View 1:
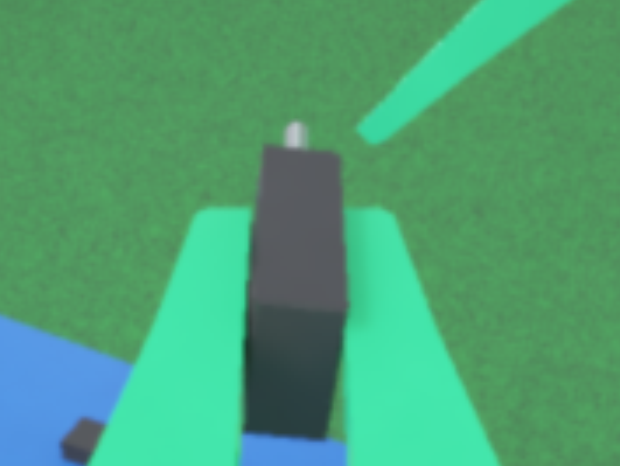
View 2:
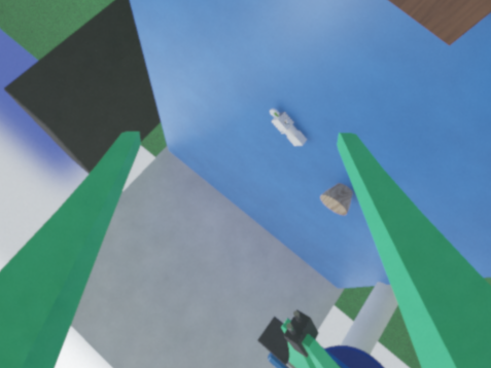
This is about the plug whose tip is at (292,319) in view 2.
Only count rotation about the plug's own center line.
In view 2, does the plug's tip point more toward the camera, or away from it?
Toward
